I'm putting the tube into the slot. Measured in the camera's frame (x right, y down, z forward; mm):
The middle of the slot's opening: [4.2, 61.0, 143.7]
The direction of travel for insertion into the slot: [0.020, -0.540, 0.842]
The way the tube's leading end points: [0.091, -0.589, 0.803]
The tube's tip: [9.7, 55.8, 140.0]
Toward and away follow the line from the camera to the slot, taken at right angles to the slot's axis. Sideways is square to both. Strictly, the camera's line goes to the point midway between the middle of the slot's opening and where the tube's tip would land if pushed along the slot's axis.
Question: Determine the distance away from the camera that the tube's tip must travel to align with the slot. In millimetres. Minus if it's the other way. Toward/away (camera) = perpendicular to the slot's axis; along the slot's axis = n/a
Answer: +6.2
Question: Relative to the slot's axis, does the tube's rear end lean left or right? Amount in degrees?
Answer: left, 4.2 deg
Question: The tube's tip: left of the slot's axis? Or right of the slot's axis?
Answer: right
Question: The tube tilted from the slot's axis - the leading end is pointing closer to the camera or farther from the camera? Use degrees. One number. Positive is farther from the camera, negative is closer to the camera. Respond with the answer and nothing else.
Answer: -3.4
